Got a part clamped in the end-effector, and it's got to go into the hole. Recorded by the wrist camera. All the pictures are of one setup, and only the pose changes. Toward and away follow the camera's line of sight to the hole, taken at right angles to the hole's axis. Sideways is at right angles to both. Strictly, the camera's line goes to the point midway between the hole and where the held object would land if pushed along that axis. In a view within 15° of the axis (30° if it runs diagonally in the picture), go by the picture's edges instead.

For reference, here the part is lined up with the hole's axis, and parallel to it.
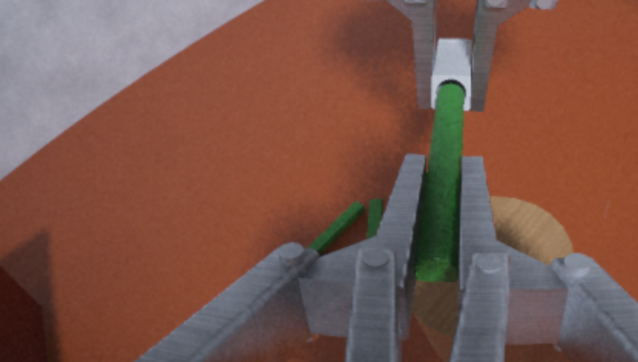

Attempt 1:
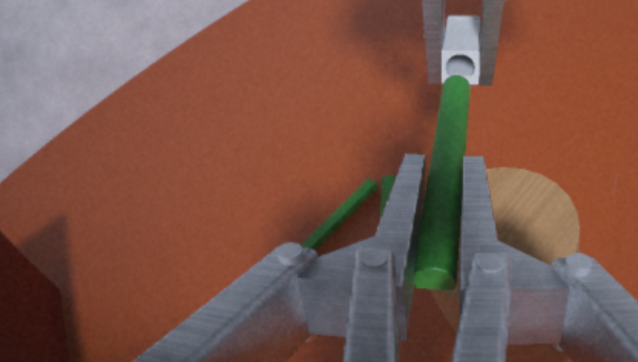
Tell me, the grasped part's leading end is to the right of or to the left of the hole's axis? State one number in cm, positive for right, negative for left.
-0.1
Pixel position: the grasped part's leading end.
(456, 86)

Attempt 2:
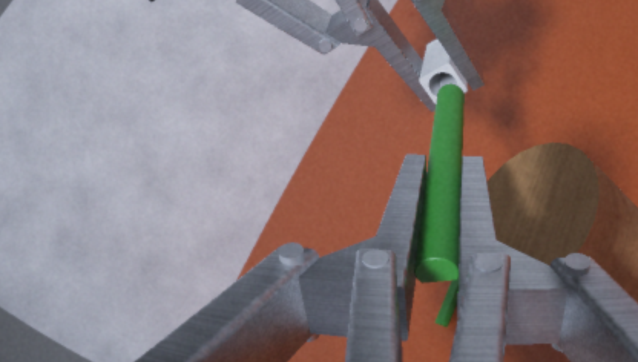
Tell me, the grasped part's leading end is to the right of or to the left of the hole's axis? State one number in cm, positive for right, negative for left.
+0.3
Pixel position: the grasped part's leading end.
(450, 95)

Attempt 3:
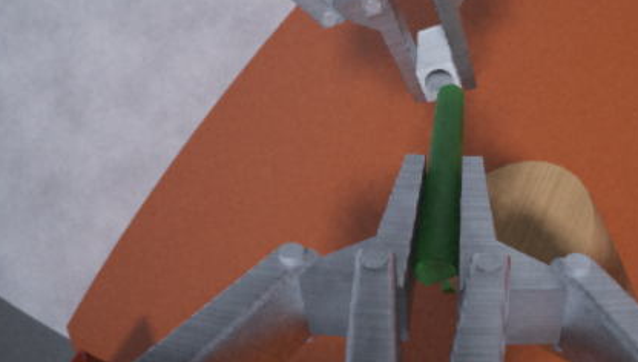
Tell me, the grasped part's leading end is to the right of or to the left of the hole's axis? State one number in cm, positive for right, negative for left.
+0.4
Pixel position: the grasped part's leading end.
(450, 95)

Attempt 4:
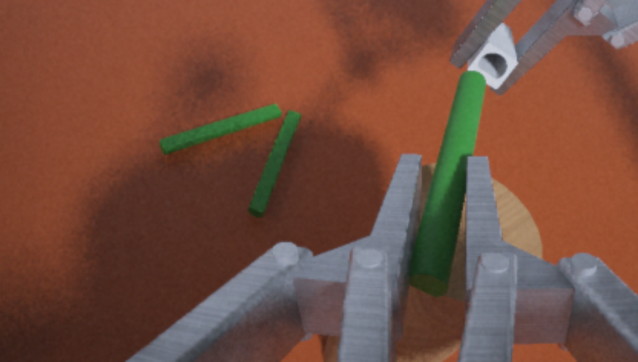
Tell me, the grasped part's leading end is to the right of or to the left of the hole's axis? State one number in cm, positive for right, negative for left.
-0.7
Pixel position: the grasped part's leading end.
(472, 81)

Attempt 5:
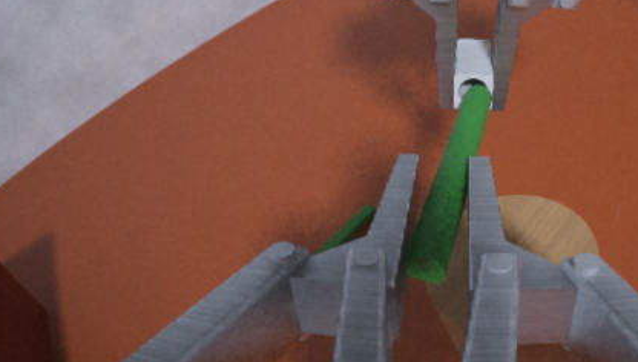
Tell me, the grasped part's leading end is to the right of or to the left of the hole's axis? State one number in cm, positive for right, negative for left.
+0.2
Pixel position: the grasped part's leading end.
(478, 97)

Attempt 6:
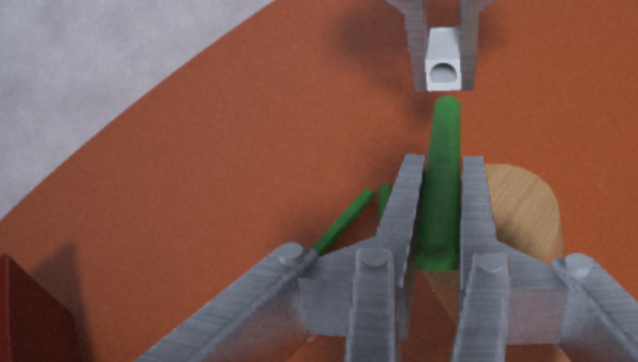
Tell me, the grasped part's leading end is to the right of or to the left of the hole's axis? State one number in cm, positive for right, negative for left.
+0.2
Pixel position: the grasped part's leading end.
(447, 107)

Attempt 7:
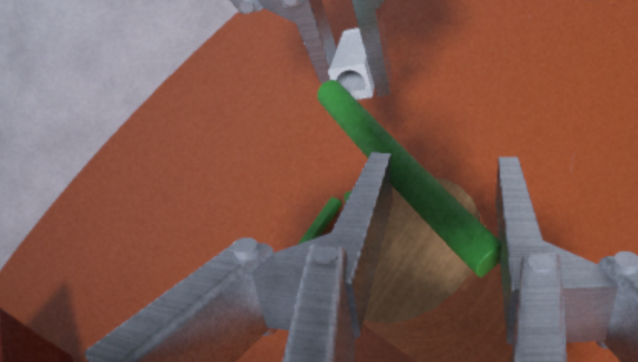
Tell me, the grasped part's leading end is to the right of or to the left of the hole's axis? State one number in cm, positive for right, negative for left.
-0.6
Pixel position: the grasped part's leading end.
(329, 92)
